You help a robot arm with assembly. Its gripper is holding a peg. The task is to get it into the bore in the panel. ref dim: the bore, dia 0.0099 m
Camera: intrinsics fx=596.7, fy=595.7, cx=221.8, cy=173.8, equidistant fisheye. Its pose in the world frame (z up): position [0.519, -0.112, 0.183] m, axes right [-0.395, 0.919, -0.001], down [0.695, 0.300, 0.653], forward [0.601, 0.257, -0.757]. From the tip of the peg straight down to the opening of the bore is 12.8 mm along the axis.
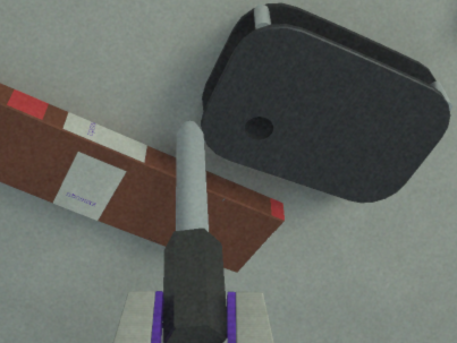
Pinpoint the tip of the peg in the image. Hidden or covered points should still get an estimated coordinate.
[189, 127]
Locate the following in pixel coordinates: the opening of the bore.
[258, 128]
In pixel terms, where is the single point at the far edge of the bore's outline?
[258, 139]
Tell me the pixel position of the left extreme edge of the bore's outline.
[244, 128]
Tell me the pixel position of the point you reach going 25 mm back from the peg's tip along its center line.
[191, 178]
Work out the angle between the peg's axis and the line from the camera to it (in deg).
36
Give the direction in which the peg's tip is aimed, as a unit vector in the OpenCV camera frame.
[-0.06, -0.65, 0.76]
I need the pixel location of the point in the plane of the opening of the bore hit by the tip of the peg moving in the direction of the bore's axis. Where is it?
[191, 104]
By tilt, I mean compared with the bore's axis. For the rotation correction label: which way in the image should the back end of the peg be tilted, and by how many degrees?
Left, 3°
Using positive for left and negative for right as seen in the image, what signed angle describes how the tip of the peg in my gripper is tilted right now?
3°
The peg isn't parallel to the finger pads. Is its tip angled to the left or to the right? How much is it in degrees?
3° left
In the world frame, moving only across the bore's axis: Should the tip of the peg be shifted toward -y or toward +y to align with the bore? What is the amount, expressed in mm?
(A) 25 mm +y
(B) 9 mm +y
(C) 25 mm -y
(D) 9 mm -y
A
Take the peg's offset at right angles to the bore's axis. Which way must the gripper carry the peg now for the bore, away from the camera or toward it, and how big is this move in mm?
Away from the camera, 10 mm.
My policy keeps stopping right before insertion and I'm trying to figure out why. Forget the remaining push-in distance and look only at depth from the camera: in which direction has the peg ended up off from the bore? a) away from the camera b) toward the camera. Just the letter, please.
b
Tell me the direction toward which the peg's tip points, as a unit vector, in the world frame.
[0.03, -0.05, -1.00]
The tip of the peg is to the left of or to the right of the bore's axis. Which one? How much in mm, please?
23 mm left
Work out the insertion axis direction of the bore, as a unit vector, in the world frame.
[0.00, 0.00, -1.00]
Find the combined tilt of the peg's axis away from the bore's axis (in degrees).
3
